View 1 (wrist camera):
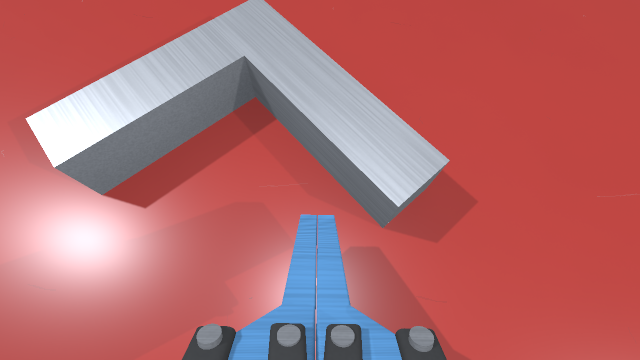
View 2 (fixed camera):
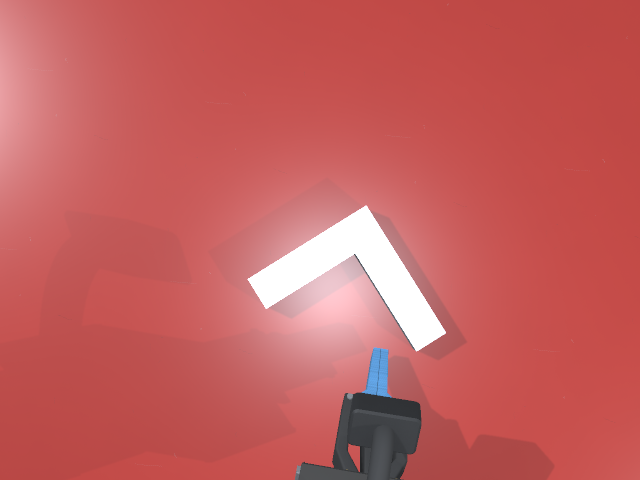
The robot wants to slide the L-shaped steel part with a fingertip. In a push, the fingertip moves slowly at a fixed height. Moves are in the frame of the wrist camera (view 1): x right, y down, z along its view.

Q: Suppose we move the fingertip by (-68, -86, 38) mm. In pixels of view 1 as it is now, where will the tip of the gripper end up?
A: (175, 42)

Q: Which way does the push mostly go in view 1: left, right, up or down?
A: up

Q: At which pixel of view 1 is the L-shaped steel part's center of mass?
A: (251, 104)

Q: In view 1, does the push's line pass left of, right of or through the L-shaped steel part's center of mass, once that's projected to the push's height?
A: Left of it

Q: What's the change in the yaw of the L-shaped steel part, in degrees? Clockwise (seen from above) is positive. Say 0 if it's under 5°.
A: 16
